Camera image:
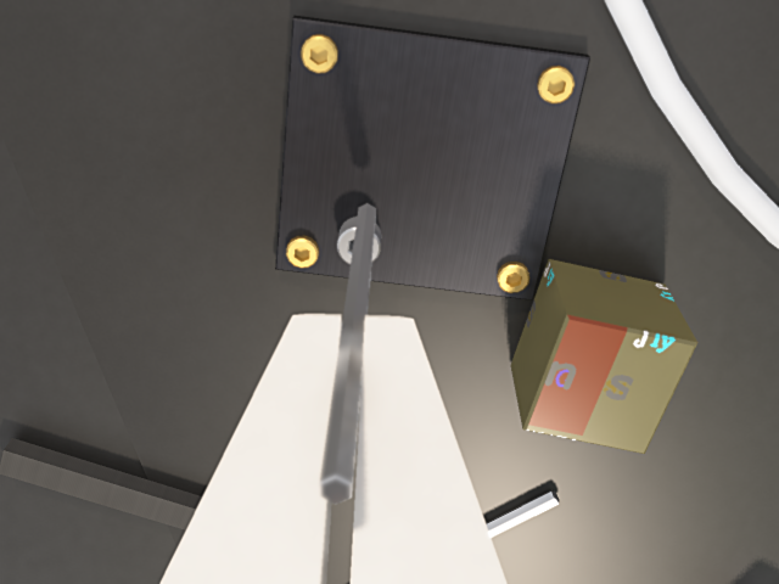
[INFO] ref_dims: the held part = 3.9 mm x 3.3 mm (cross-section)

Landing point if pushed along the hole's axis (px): (367, 209)
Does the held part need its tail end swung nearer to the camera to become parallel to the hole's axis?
No
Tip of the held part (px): (367, 212)
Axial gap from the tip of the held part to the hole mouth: 2 mm
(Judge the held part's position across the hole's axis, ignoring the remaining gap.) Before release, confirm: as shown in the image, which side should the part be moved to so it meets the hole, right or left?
Left
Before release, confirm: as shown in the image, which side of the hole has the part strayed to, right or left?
Right
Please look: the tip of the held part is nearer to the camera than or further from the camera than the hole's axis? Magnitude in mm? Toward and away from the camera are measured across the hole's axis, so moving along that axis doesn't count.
Nearer, 9 mm
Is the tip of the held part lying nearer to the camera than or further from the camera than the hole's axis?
Nearer
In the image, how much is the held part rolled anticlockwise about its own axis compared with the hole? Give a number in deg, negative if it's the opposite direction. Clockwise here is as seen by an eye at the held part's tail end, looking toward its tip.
6
